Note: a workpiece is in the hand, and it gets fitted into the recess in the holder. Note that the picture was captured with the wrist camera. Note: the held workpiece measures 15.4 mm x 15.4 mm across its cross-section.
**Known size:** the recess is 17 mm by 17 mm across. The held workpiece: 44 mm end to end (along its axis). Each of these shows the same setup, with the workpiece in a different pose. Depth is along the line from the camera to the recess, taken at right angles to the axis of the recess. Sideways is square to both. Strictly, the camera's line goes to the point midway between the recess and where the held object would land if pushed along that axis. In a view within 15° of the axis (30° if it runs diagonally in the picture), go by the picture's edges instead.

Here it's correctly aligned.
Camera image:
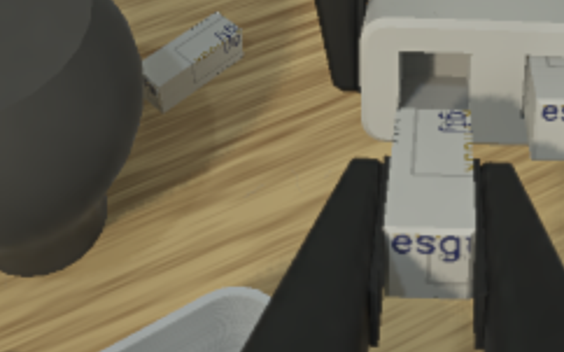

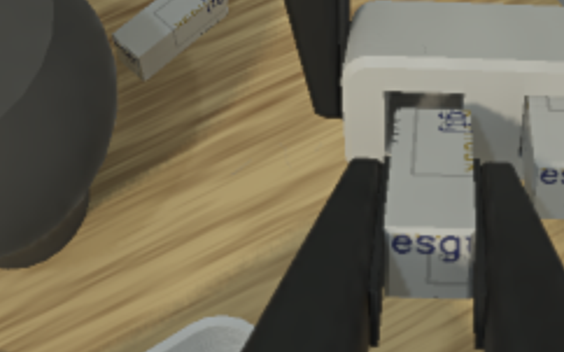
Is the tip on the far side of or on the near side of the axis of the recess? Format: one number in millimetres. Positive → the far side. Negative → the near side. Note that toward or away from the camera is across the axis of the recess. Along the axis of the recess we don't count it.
0.0

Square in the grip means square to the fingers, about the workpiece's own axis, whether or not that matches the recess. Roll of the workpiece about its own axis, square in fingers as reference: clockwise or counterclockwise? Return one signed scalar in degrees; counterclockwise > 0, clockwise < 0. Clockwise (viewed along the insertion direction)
0
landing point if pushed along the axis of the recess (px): [432, 124]

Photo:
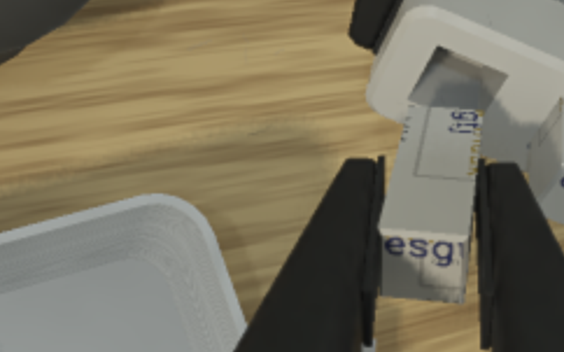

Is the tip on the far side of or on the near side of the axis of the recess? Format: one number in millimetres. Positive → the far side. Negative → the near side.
3.8

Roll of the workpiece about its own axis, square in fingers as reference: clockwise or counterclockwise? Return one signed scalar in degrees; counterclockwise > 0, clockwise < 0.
0
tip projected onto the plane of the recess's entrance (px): [450, 100]

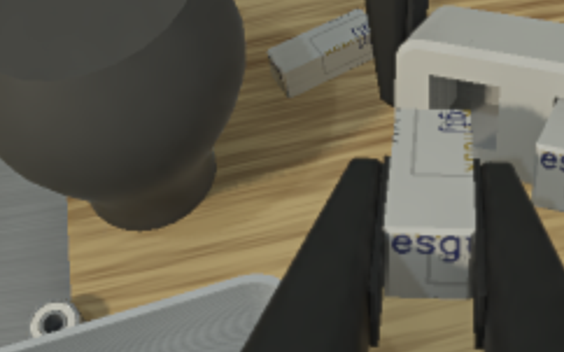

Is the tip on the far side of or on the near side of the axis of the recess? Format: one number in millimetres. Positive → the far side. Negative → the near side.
-4.1

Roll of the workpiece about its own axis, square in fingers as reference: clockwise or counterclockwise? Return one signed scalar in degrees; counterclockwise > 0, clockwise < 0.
0
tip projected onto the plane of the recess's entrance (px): [463, 95]

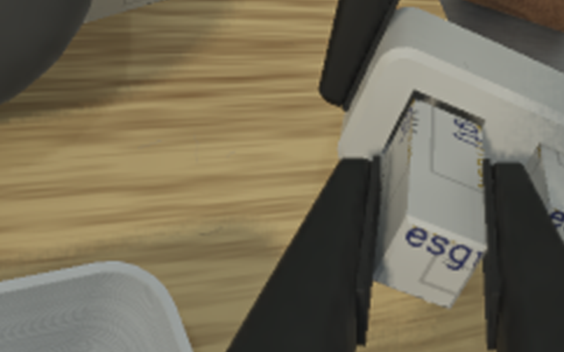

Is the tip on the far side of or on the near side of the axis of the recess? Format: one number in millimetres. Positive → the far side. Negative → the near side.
-0.2

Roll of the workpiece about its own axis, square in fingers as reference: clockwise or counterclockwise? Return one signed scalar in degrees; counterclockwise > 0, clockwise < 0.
-24
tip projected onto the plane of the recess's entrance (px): [432, 135]

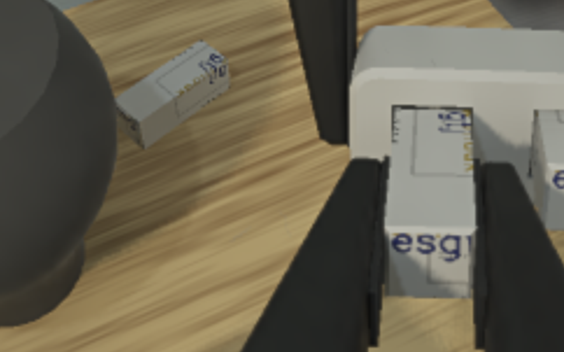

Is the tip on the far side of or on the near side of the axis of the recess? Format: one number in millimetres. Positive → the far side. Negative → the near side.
-0.5

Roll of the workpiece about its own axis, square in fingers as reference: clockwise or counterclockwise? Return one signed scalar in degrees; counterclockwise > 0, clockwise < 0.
0
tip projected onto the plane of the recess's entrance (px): [431, 139]

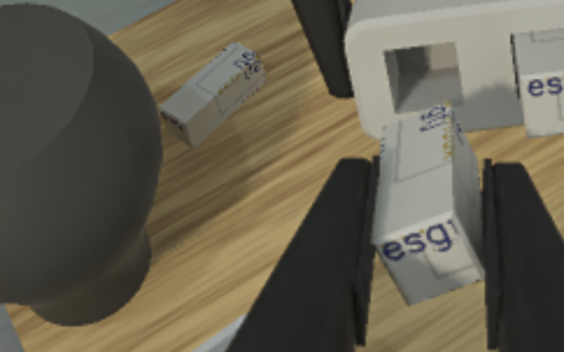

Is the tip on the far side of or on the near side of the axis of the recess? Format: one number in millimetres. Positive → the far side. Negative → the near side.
2.1

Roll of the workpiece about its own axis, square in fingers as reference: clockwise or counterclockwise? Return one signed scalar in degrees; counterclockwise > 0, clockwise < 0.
25
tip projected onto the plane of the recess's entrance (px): [432, 87]

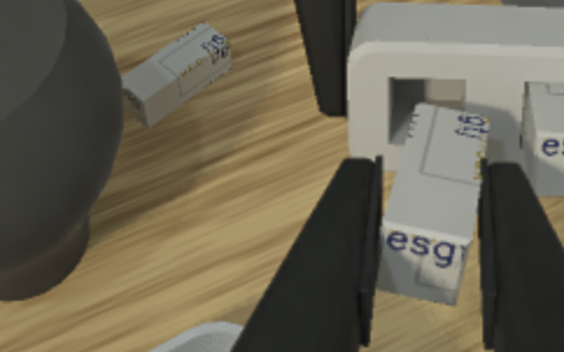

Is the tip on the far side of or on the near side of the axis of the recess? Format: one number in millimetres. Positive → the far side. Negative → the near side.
0.5

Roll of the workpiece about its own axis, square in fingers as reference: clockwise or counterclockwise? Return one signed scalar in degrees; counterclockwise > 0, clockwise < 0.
-8
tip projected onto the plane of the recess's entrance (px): [447, 115]
